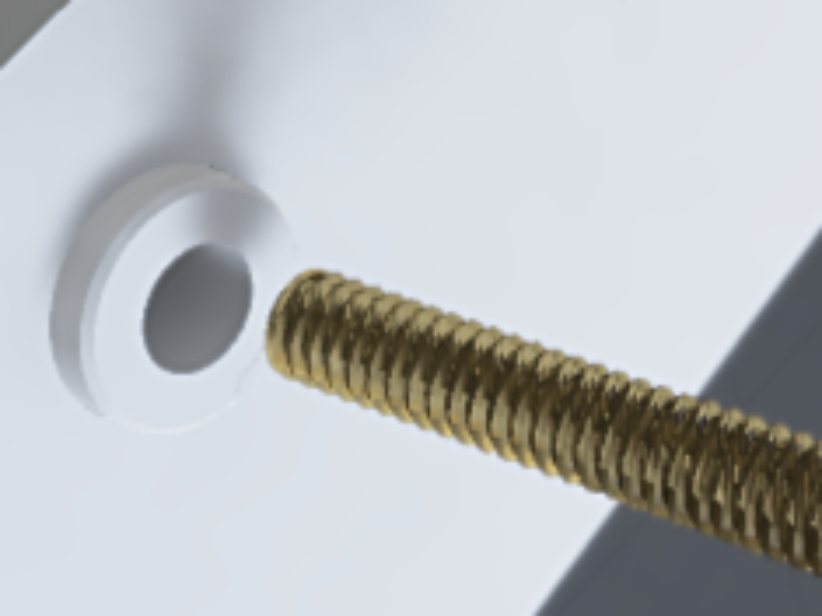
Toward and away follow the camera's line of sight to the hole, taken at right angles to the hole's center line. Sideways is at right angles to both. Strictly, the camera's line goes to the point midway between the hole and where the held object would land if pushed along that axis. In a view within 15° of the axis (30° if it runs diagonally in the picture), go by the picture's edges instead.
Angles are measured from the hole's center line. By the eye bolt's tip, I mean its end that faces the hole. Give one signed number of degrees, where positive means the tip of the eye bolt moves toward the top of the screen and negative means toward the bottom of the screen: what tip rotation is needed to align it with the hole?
4
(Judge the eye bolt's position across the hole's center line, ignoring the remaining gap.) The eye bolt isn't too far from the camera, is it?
Yes, it is.
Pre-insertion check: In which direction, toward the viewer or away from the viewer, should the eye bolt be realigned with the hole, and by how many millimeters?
Toward the viewer, 1 mm
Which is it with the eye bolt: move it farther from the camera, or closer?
Move it closer to the camera, 1 mm.
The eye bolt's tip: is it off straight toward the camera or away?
Toward, by 9°.
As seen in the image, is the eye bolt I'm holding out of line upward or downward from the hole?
upward
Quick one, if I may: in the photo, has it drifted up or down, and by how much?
Up, 1 mm
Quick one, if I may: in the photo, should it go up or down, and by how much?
Down, 1 mm
